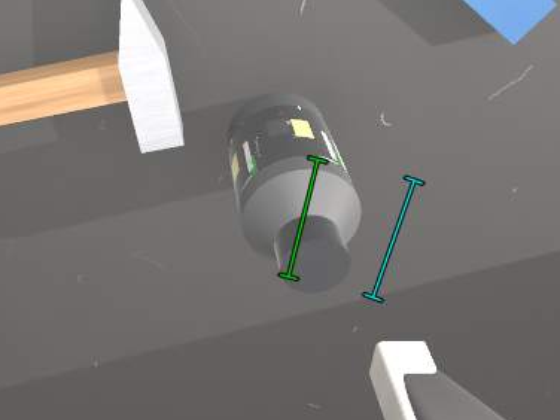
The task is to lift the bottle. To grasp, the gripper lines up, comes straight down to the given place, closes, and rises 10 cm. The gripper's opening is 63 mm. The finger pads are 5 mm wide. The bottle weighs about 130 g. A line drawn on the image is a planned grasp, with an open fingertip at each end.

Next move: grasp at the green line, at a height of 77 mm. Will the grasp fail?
No.
